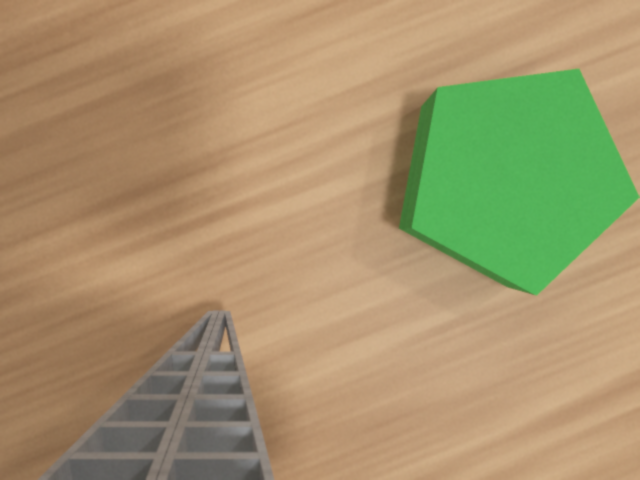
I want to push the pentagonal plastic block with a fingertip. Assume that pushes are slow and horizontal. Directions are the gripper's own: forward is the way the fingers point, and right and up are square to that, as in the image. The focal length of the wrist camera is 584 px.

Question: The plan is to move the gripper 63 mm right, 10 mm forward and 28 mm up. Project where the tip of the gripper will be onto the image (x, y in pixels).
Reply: (443, 209)

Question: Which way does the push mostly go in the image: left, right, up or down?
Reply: right

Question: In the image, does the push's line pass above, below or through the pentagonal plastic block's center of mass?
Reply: Through it

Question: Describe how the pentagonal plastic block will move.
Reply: It slides along with almost no turn.

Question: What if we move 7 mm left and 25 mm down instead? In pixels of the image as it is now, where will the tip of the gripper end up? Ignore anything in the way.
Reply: (198, 392)
